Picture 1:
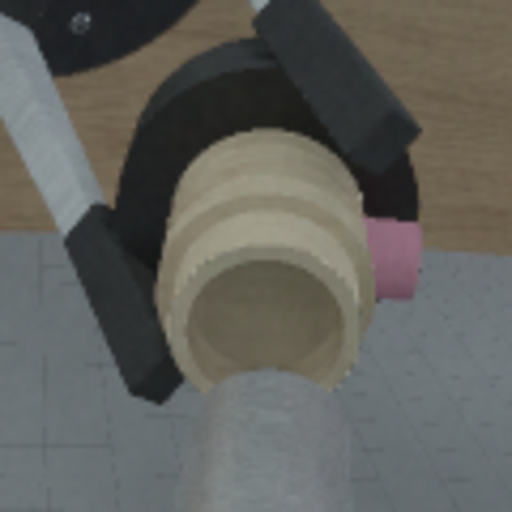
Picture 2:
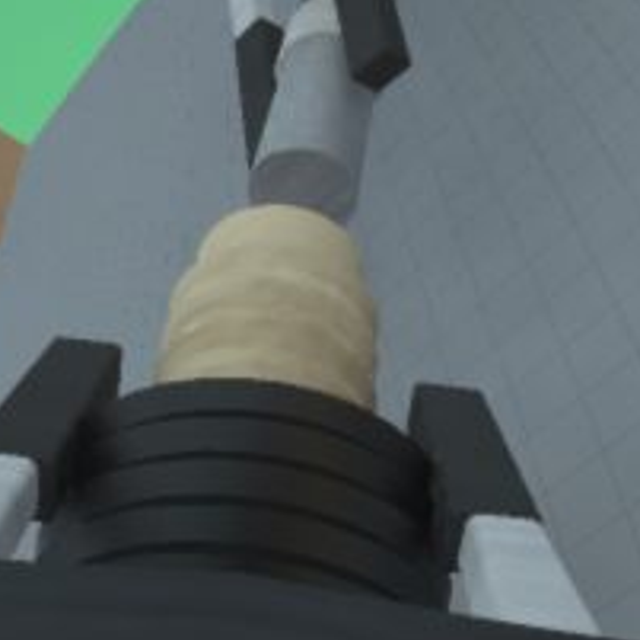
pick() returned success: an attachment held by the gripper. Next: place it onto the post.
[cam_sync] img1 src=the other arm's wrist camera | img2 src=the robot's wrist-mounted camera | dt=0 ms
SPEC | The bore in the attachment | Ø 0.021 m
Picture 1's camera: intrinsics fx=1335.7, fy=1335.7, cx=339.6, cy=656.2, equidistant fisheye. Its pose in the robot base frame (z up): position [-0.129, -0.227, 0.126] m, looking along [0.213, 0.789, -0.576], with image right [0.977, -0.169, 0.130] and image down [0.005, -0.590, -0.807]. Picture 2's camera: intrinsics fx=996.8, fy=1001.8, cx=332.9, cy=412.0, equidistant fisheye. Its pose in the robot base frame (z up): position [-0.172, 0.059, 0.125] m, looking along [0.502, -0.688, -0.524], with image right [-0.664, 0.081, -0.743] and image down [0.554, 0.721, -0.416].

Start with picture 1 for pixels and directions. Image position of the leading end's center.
x=265, y=332

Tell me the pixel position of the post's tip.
x=268, y=440

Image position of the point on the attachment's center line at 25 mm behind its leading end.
x=266, y=260

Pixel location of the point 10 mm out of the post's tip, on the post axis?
x=272, y=396

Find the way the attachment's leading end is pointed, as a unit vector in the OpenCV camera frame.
[0.04, 0.64, -0.77]

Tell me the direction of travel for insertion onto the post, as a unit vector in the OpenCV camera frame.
[0.00, 0.67, -0.74]

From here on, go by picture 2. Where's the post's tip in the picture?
x=302, y=195

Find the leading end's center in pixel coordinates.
x=280, y=270

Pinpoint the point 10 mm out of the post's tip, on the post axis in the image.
x=294, y=230

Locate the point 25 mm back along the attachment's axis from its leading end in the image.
x=265, y=390

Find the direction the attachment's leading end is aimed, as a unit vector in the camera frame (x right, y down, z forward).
[0.05, -0.75, 0.66]

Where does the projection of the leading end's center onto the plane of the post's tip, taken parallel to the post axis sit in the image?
x=300, y=183

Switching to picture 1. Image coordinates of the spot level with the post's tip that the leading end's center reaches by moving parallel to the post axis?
x=255, y=425

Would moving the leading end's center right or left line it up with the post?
right

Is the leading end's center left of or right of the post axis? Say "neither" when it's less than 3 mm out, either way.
neither

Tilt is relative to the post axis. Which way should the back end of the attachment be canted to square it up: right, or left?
It should be canted right.

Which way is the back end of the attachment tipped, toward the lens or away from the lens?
Away from the lens

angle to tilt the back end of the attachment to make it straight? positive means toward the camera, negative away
+2.8°

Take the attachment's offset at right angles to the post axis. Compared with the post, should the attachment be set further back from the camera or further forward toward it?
Further back

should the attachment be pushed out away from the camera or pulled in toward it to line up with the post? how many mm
pushed out away from the camera, 1.9 mm
